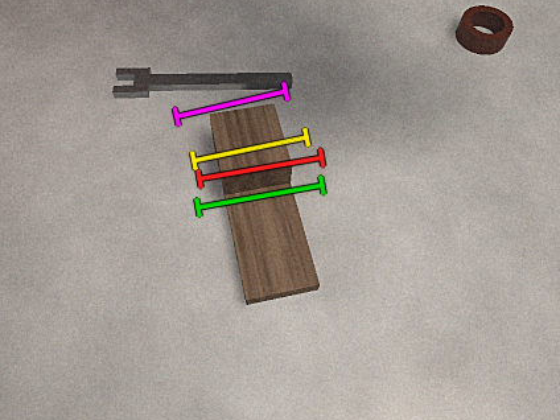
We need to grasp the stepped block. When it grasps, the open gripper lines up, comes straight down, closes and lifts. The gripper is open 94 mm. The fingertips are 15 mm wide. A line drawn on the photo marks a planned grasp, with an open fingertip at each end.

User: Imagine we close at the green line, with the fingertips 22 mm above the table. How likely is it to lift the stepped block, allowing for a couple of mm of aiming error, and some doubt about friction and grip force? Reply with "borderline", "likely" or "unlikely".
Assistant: unlikely
